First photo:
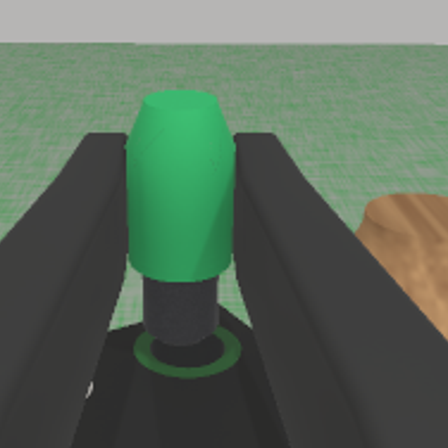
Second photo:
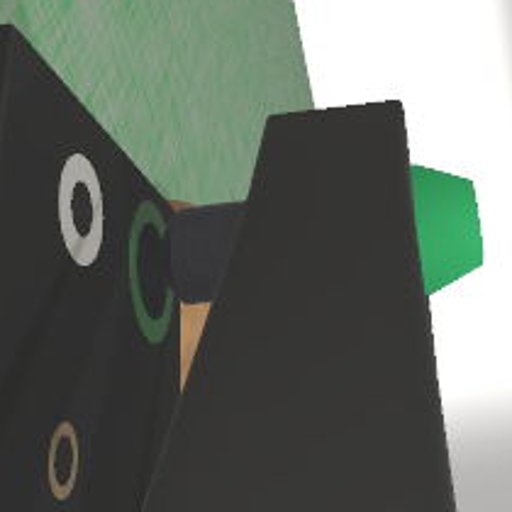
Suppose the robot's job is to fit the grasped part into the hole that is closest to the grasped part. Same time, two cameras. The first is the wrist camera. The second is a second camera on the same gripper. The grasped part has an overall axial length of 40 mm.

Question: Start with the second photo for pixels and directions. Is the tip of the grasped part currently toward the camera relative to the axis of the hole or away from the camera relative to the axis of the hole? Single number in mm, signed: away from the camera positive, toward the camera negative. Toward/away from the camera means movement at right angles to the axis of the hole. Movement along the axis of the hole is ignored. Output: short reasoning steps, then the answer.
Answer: The second photo: tip at (171,257), hole at (152,270)
The first photo: tip at (180,331), hole at (187,347)
Let g be the gap along the axis, d the offset away from the second photo's camera, and s the offset downward in the second photo
s ≈ -1.3 mm
In the second photo it looks 2.5 mm out along the axis: 0.95 g + 0.3 d = 2.5
In the first photo it looks -1.2 mm across the axis (right is positive): 0.66 d + 0.75 s = -1.2
Solving: g = 2.7 mm, d = -0.3 mm
So: -0.3

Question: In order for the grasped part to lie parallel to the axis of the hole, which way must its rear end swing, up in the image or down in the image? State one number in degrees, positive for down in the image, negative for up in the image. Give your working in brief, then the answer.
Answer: Tip at (171,257)
30 mm back along its center line: (400,230)
If it were straight, that would be at (400,222)
The difference has a component of 7.8 px down in the image
At about 7.98 px/mm, that's 7.8 / 7.98 = 1.0 mm
Its rear end leans asin(1.0 / 30) = 2° that way, so its tip points up in the image
So: -2

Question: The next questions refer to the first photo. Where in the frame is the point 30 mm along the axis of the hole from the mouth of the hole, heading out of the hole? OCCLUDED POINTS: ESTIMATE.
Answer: (188,178)

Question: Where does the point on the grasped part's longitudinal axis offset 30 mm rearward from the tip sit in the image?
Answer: (180,163)

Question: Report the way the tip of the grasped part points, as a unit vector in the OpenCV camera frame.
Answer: [0.00, 0.91, 0.41]

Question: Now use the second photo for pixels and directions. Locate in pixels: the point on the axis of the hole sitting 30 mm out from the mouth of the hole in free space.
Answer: (380,235)

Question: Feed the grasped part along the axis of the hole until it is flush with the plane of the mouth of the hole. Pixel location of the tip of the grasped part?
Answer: (150,260)

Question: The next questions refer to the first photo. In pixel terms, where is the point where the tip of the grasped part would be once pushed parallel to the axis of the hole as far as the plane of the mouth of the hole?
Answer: (180,345)

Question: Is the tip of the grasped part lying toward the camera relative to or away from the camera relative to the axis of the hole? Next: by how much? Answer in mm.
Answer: Away, 0.6 mm

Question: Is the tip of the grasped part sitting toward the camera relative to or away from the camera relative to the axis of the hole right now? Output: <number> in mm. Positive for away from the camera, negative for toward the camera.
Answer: 0.6

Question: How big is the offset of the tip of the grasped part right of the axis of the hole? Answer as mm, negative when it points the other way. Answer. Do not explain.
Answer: -1.2
